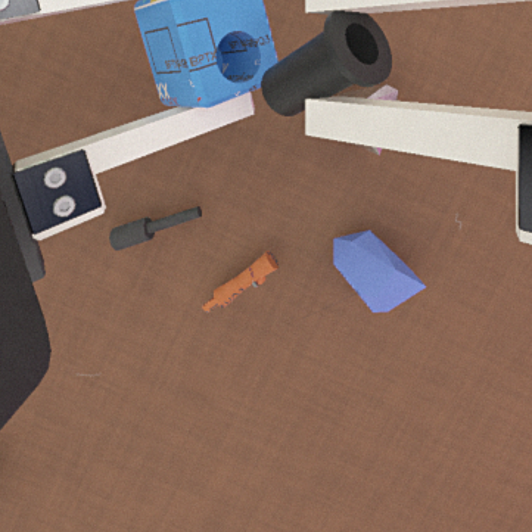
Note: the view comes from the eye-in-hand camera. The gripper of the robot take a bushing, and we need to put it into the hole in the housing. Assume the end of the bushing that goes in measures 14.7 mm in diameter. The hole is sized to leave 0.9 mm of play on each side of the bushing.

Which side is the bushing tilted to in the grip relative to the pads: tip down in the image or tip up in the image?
down
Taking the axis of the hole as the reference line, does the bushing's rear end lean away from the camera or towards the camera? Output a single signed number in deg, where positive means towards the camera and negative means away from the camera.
-1
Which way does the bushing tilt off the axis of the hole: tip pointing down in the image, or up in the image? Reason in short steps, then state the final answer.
Tip at (283, 90)
30 mm back along its center line: (360, 44)
If it were straight, that would be at (367, 90)
The difference has a component of 46.2 px up in the image
At about 4.41 px/mm, that's 46.2 / 4.41 = 10.5 mm
Its rear end leans asin(10.5 / 30) = 20° that way, so its tip points down in the image
Answer: down
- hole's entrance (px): (239, 57)
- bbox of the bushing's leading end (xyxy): [261, 65, 305, 116]
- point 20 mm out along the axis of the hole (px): (278, 53)
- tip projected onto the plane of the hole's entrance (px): (234, 90)
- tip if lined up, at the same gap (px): (288, 52)
